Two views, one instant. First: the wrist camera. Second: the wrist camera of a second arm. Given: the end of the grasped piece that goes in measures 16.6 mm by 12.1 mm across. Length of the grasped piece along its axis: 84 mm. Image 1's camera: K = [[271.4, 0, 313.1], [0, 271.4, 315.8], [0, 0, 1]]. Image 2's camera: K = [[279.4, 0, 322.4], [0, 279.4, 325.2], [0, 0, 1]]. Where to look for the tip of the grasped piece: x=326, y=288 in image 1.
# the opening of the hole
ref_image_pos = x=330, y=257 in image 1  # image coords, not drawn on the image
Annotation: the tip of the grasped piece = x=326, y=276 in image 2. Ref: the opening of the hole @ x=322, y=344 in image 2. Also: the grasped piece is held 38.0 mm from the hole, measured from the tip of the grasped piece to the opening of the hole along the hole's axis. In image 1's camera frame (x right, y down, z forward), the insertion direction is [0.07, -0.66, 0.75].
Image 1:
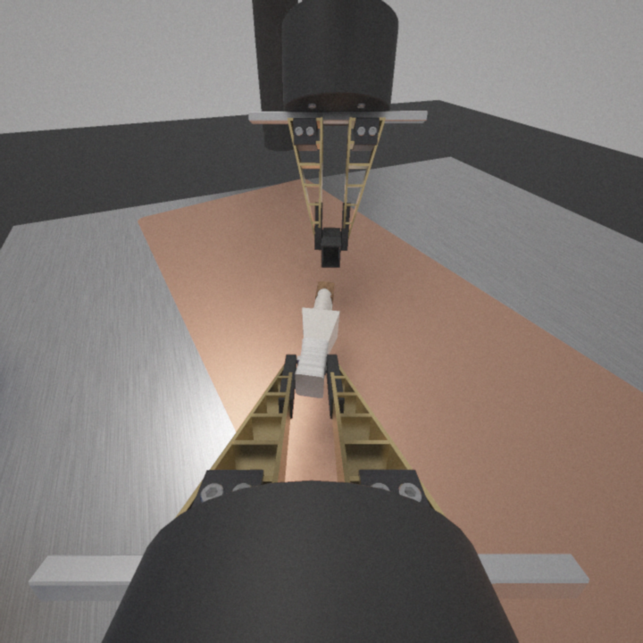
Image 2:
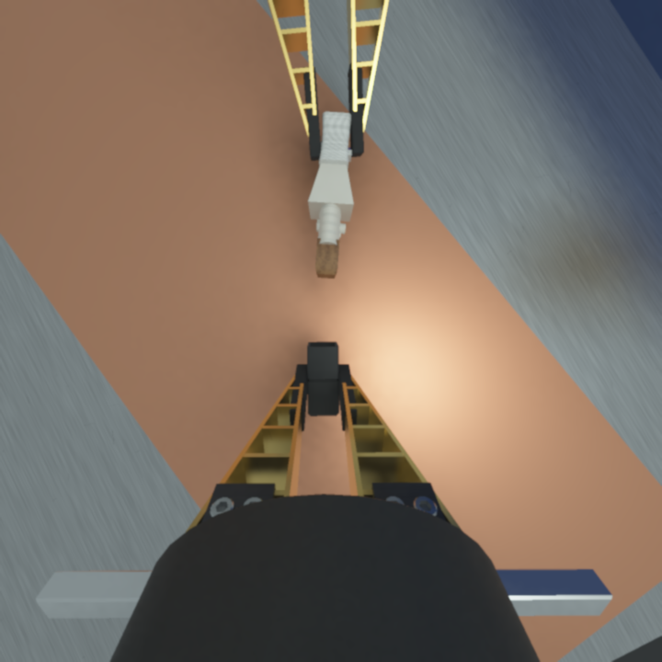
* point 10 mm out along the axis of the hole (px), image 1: x=330, y=263
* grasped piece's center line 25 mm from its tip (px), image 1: x=322, y=311
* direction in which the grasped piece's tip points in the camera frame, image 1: [0.14, -0.70, 0.70]
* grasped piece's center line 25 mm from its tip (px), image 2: x=329, y=232
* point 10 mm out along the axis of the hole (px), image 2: x=322, y=326
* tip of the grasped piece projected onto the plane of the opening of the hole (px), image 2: x=326, y=342
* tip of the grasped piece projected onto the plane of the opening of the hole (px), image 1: x=327, y=263
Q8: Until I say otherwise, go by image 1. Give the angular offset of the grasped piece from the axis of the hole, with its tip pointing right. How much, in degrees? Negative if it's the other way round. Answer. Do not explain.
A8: +4
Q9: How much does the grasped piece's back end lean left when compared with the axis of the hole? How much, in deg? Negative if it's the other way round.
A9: +4
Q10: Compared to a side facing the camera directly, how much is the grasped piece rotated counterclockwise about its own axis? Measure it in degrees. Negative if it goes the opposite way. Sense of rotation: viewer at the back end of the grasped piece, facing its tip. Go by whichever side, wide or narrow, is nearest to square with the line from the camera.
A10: +6
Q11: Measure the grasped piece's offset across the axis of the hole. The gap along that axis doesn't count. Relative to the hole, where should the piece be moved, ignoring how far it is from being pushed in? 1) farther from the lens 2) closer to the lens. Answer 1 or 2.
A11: 2
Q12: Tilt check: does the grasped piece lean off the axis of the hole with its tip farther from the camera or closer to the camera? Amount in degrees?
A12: 4° closer
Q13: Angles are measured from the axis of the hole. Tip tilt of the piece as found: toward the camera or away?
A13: As found, the tip is tilted 4° toward the camera.
